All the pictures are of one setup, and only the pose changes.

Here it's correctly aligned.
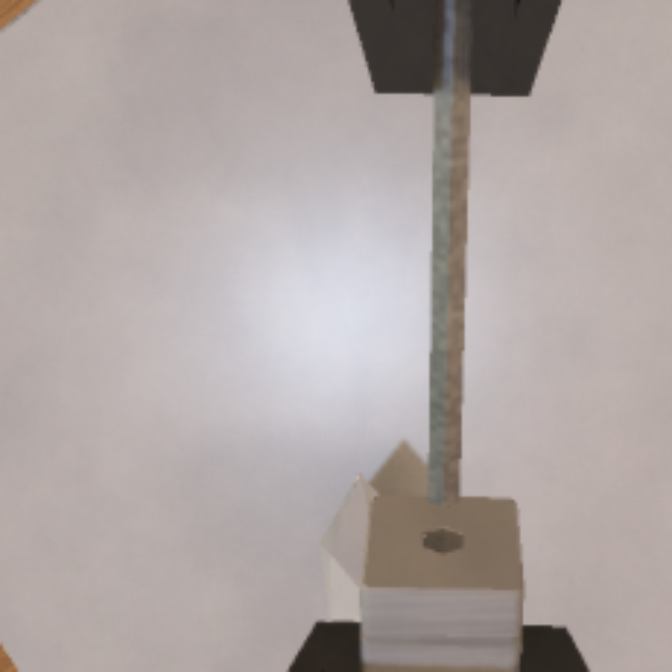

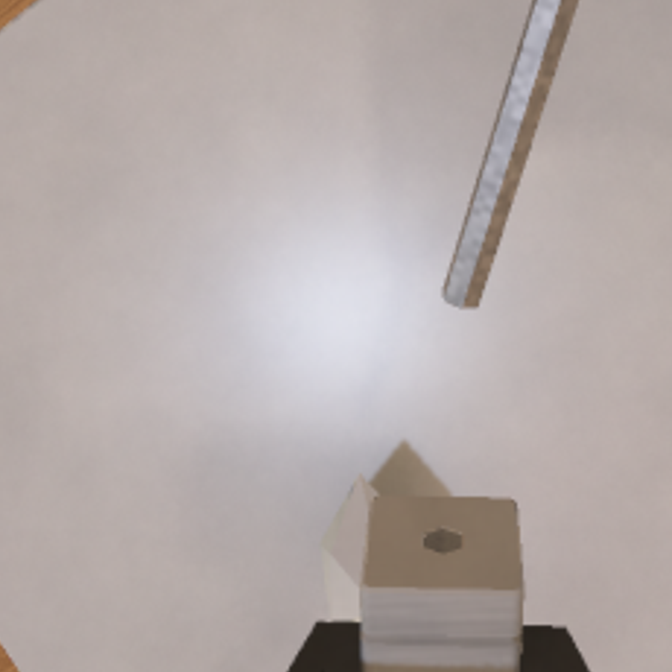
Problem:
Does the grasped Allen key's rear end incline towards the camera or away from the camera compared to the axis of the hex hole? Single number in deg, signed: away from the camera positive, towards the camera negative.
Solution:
-1.3
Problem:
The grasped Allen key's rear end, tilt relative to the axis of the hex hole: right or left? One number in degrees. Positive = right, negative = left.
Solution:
14.8
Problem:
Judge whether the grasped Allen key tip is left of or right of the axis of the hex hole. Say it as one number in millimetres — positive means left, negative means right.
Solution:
-1.0
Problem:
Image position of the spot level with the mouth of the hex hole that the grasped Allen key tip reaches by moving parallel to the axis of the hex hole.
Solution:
(452, 577)

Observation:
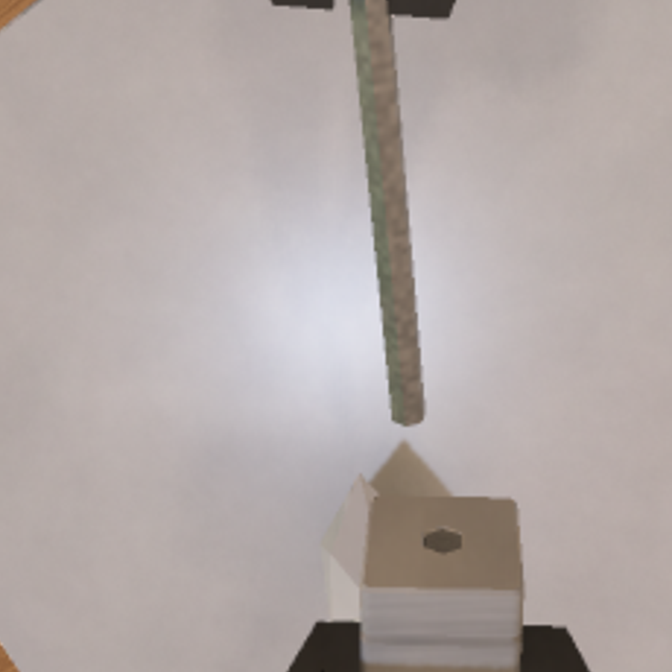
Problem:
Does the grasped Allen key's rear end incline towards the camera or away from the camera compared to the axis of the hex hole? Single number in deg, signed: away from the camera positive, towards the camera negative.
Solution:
-5.4
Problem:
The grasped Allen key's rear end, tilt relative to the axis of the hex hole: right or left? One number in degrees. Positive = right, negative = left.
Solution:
-4.6
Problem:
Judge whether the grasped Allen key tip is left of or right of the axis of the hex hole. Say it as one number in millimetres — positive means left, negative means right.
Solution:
3.6
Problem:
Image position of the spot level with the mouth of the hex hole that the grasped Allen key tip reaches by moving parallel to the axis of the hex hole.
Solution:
(408, 512)
